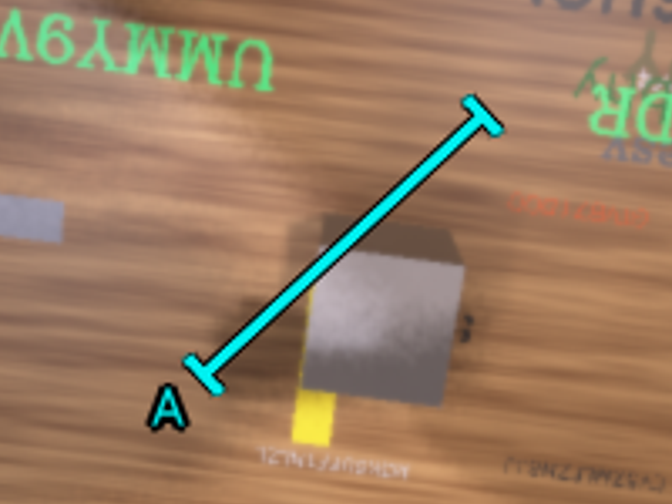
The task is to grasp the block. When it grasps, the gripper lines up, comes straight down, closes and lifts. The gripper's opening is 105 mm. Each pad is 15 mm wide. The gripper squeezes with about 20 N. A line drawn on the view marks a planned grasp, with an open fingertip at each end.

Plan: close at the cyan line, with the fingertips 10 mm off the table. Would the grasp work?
No
